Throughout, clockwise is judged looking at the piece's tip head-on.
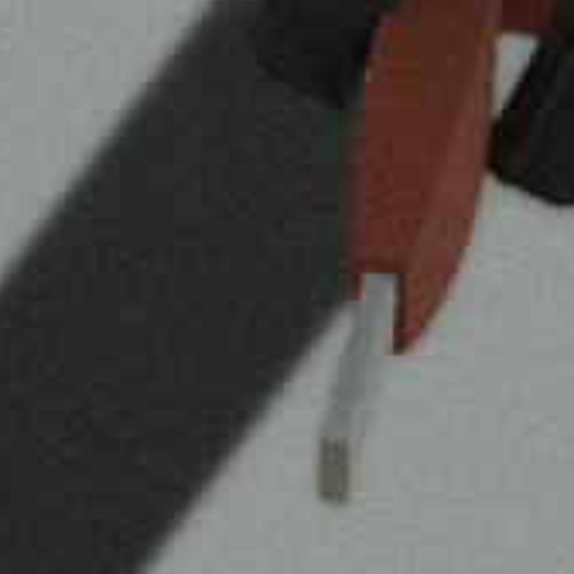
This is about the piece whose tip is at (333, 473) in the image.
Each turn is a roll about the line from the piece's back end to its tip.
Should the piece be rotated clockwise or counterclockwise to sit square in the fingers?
clockwise
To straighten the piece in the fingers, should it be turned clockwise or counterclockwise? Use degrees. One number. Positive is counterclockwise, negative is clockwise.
-32
